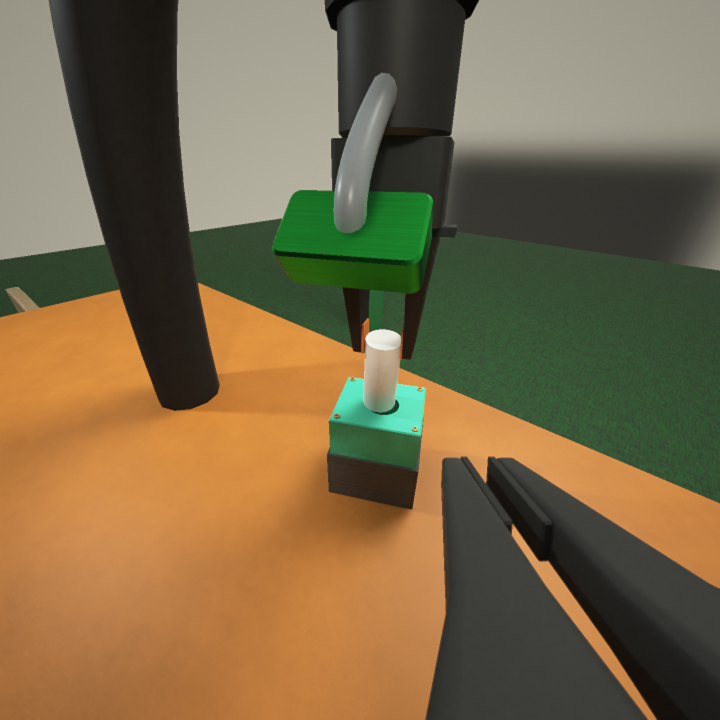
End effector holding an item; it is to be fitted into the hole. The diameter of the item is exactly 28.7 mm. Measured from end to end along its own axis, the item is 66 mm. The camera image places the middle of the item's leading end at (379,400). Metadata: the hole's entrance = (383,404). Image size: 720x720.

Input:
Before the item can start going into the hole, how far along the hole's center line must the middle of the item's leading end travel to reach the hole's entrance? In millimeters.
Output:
3.2 mm
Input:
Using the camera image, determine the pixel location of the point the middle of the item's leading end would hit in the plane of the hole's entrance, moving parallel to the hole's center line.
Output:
(378,403)
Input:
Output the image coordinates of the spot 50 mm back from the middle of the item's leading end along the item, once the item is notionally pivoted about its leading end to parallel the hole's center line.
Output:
(381,352)
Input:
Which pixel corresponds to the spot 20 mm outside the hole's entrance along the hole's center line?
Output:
(384,386)
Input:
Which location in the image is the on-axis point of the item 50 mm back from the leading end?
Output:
(382,356)
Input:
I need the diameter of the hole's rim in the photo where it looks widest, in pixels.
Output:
32 px
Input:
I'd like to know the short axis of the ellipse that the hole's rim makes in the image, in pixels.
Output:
20 px
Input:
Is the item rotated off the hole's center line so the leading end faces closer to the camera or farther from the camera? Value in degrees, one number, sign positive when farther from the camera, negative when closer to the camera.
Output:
6
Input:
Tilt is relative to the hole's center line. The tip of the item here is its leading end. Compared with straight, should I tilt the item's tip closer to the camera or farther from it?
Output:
Closer to the camera.
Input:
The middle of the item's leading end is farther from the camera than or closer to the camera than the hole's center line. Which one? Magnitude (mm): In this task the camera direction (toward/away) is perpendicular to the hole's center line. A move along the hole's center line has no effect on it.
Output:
Farther, 1.0 mm
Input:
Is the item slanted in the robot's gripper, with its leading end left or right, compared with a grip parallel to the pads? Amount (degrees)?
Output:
Left, 3 degrees
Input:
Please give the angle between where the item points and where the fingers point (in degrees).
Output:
9 degrees
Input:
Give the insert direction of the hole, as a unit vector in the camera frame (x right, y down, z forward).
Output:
[-0.02, 0.85, 0.53]
